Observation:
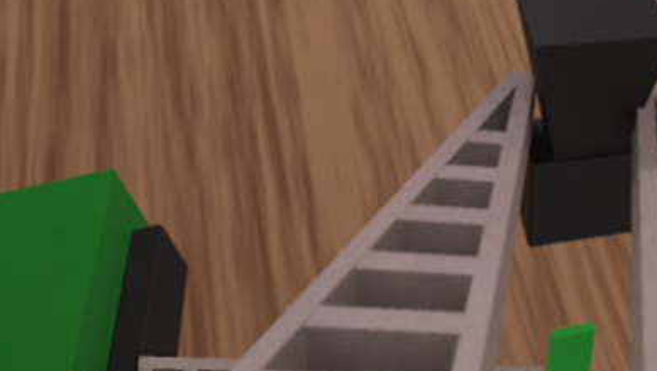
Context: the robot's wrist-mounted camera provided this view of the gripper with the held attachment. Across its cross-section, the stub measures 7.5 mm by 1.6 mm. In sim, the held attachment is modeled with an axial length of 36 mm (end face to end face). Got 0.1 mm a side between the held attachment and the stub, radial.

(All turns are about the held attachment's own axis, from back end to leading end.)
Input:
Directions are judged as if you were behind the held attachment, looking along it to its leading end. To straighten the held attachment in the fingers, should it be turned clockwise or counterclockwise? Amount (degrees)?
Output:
Clockwise, 16°
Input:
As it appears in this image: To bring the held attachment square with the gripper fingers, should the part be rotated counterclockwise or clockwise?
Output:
Clockwise
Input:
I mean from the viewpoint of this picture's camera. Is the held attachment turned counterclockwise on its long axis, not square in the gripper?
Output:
Yes
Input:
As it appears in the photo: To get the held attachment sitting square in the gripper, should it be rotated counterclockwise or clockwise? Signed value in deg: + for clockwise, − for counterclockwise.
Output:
+16
